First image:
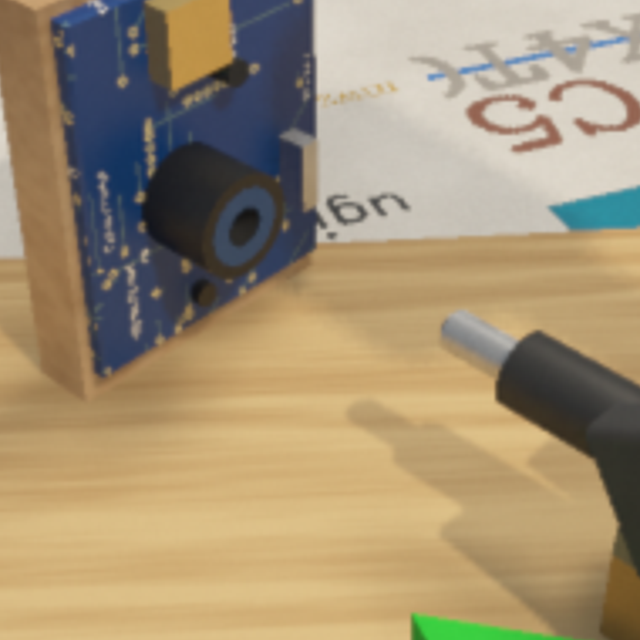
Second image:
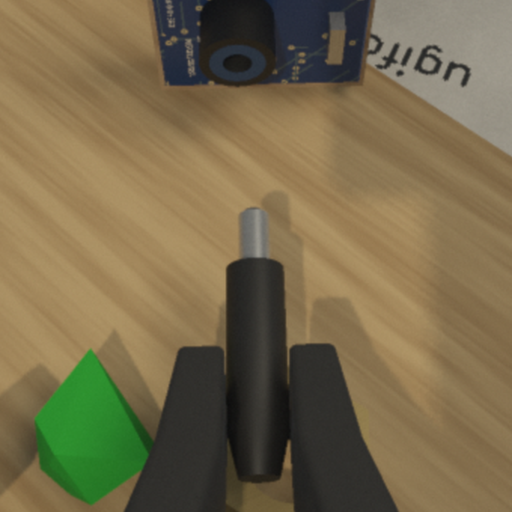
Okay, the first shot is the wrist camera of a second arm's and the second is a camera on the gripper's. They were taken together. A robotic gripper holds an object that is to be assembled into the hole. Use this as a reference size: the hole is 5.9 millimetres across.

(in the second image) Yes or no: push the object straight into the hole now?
No. Swing the object's back end 2° toward the viewer, pivoting on its leading end. Shift the object 3 mm to the left and 1 mm toward the viewer. Then guide it straight in.

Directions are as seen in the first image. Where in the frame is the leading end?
(448, 327)

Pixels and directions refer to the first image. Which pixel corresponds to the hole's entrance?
(244, 226)

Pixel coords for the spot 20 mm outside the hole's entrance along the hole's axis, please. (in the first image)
(356, 286)

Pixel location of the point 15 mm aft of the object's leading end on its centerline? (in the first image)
(548, 383)

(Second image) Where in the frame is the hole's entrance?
(237, 63)

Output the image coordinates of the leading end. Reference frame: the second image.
(253, 212)

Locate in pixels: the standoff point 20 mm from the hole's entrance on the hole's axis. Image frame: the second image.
(238, 148)

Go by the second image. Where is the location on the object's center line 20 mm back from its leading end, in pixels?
(255, 319)

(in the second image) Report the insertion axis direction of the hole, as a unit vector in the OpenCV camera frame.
[-0.02, -0.83, 0.55]

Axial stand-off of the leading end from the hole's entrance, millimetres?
33 mm

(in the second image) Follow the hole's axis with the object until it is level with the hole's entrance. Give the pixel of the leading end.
(250, 66)

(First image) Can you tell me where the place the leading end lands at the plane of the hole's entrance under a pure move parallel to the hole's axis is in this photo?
(258, 226)

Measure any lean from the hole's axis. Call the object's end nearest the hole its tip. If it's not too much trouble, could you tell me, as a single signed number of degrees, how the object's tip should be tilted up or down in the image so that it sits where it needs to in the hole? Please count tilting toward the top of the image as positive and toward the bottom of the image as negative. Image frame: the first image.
-2°

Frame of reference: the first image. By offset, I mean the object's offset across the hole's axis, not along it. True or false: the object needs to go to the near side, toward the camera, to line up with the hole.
True

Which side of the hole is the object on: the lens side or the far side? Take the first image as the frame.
the far side
